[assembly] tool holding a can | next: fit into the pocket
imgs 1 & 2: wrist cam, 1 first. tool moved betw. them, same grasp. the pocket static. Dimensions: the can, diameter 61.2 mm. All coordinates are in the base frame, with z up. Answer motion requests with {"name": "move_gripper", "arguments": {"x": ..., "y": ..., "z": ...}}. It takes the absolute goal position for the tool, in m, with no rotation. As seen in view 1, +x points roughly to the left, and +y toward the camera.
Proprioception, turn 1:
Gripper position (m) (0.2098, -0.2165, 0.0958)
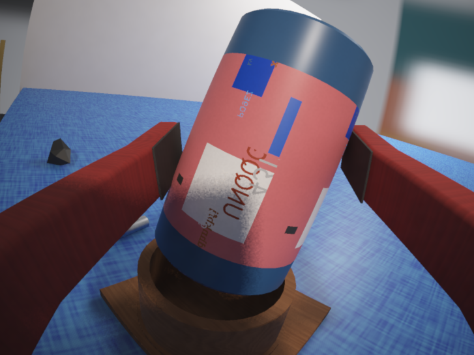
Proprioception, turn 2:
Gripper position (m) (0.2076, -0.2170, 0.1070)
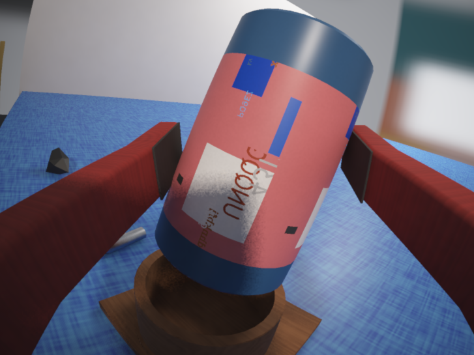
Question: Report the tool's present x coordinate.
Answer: 0.2076 m
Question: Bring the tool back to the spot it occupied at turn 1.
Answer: {"name": "move_gripper", "arguments": {"x": 0.2098, "y": -0.2165, "z": 0.0958}}
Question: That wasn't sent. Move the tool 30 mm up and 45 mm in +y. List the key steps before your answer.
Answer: Now at (0.2076, -0.2170, 0.1070)
Move by (0.0000, 0.0450, 0.0300)
x: 0.2076 + 0.0000 = 0.2076
y: -0.2170 + 0.0450 = -0.1720
z: 0.1070 + 0.0300 = 0.1370
=> {"name": "move_gripper", "arguments": {"x": 0.2076, "y": -0.1720, "z": 0.1370}}
